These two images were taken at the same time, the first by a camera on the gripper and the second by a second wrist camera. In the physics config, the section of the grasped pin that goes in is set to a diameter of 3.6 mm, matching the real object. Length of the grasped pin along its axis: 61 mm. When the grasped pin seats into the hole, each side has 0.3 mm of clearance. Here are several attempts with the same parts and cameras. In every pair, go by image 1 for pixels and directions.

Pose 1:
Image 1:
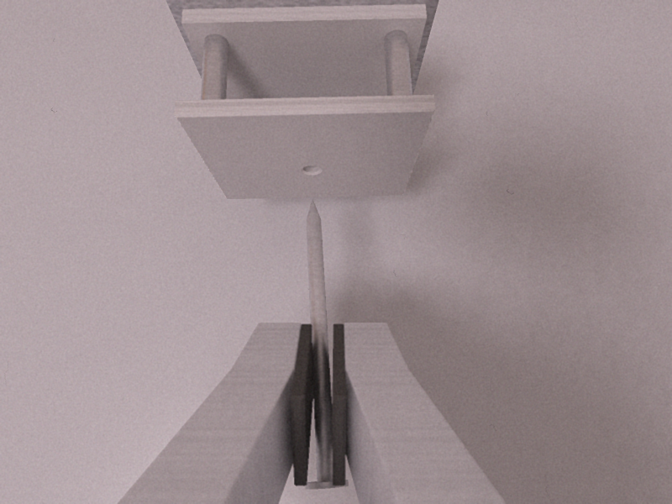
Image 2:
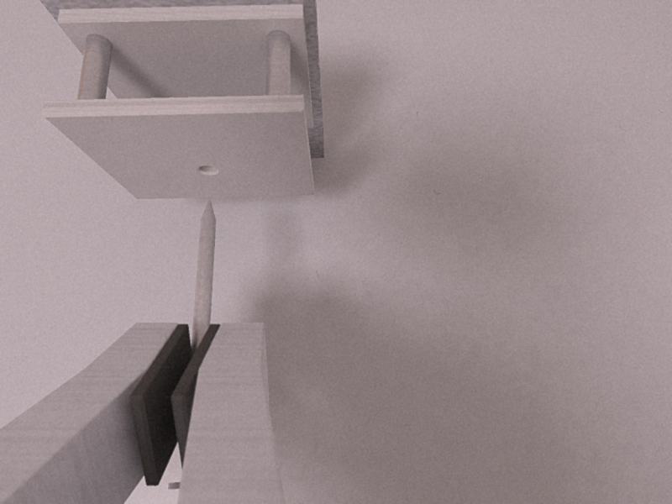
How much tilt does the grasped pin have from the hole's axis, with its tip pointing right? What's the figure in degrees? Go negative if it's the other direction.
-2
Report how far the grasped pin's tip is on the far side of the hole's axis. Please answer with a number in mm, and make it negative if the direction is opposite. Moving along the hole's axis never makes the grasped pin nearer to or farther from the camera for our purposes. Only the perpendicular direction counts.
2.6
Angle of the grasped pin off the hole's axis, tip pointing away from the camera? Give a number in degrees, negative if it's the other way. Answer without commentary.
10
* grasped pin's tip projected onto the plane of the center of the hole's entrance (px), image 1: (312, 175)

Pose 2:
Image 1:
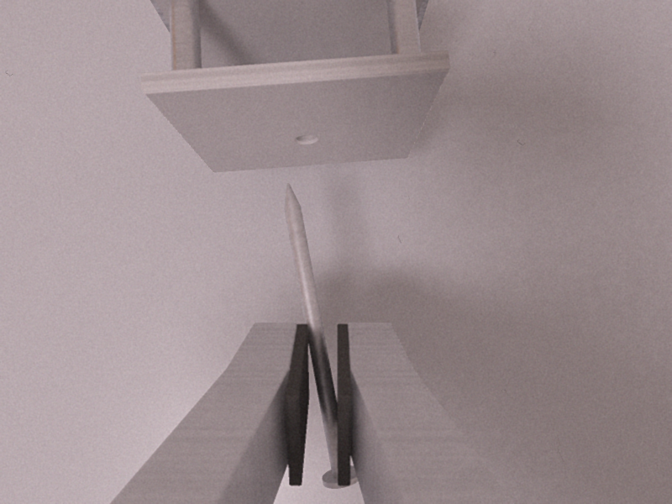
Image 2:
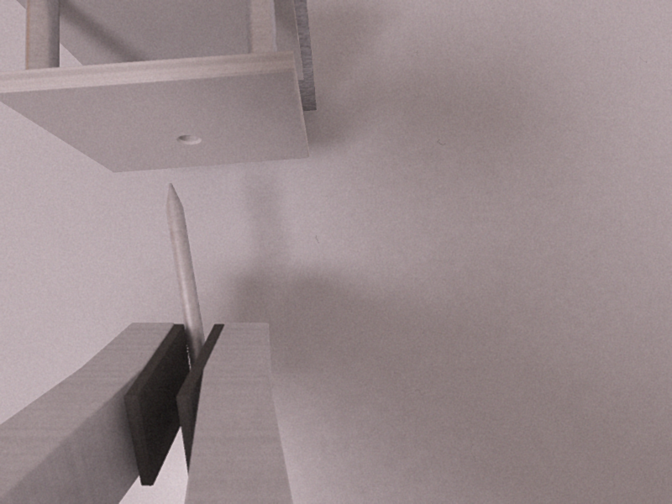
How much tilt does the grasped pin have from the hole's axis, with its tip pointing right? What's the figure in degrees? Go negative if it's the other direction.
-6
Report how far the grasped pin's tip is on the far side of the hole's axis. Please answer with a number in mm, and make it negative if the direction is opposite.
1.1
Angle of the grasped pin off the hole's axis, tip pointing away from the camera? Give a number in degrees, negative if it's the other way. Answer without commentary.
-2
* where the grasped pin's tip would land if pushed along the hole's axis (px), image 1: (285, 143)

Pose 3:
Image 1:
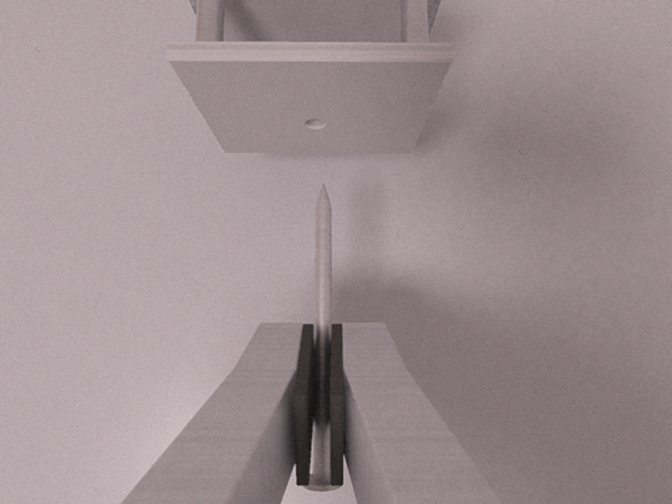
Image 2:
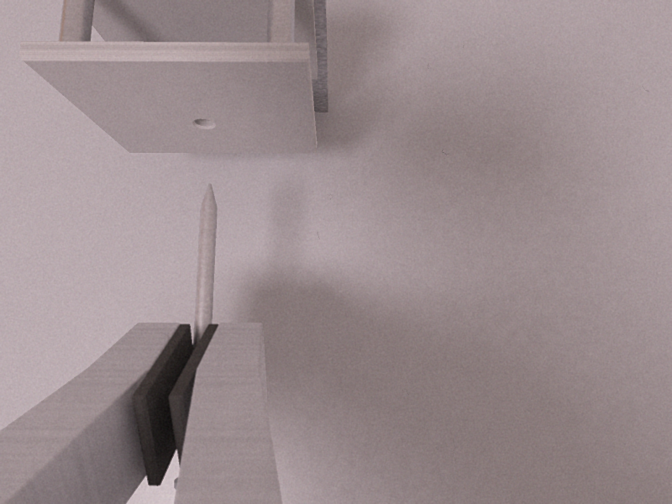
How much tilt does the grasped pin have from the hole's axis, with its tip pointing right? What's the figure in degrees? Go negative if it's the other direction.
0
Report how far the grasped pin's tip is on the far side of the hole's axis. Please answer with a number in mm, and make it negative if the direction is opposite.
0.2
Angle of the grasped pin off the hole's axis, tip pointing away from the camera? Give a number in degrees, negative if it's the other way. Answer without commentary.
0
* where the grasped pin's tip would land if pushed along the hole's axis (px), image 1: (323, 124)

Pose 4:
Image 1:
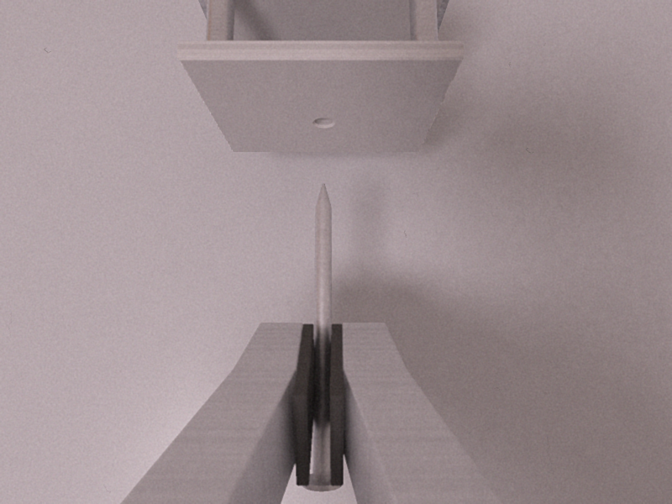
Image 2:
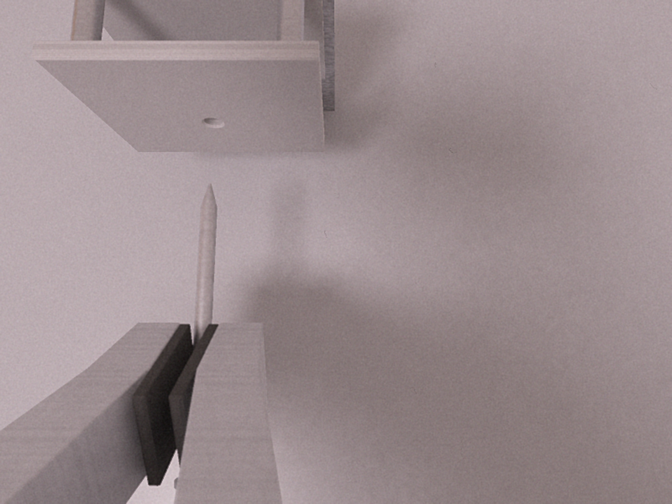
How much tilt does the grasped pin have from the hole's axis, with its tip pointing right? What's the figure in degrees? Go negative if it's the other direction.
0
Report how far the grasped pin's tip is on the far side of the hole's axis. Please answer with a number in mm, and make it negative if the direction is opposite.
0.0
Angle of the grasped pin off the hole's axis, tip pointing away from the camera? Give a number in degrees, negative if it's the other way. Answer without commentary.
0
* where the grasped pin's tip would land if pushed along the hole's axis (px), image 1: (323, 123)
